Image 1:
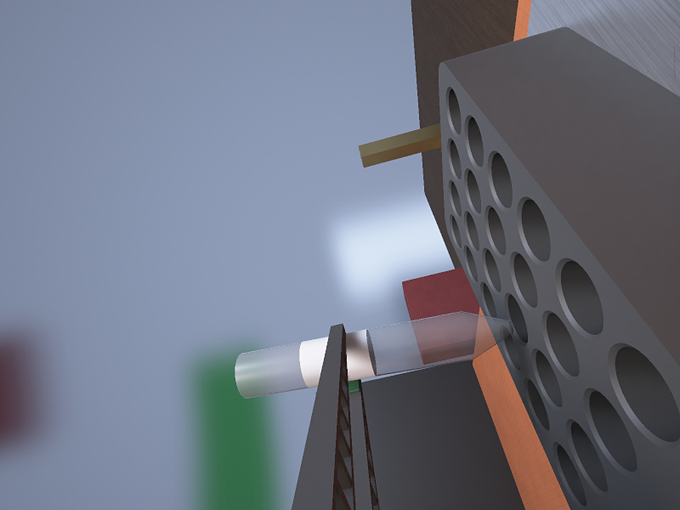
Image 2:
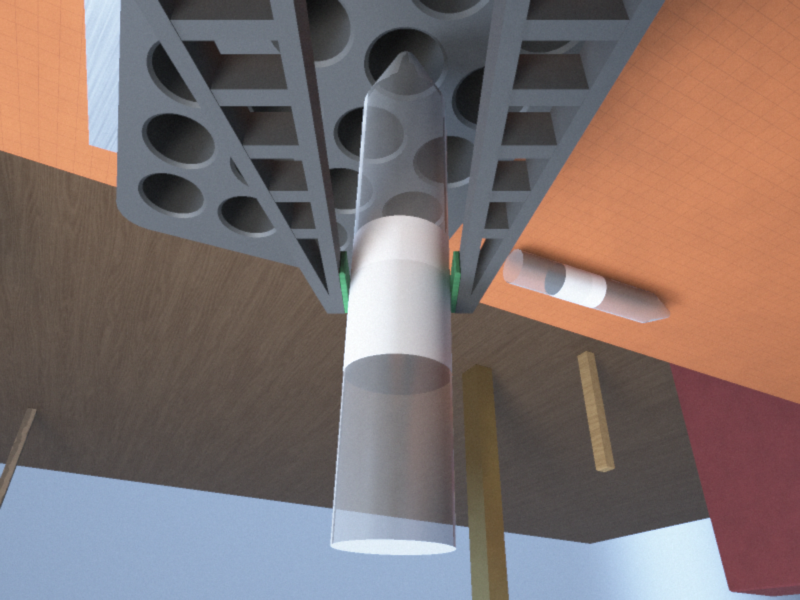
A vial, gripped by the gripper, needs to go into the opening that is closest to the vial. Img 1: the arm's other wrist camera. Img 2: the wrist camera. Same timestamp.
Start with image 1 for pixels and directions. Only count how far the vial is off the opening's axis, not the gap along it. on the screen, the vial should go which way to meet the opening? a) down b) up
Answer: b
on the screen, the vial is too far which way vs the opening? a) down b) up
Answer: a
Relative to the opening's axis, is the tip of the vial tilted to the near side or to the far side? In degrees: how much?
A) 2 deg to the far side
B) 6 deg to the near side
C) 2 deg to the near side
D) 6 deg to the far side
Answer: C
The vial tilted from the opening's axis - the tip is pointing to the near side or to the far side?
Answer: near side
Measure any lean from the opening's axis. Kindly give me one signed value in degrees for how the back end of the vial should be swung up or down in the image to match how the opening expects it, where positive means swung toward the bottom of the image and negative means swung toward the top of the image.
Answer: +2°
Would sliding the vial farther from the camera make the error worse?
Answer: No
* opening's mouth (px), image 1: (515, 319)
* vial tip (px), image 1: (511, 326)
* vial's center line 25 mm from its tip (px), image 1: (454, 337)
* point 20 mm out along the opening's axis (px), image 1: (471, 328)
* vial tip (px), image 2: (406, 59)
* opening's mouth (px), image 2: (405, 66)
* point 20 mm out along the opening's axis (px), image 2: (405, 111)
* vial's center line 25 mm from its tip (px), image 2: (404, 123)
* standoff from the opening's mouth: 3.7 mm
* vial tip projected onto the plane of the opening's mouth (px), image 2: (406, 51)
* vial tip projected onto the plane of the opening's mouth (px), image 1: (519, 325)
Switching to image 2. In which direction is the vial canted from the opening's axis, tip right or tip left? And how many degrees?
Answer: 0 deg
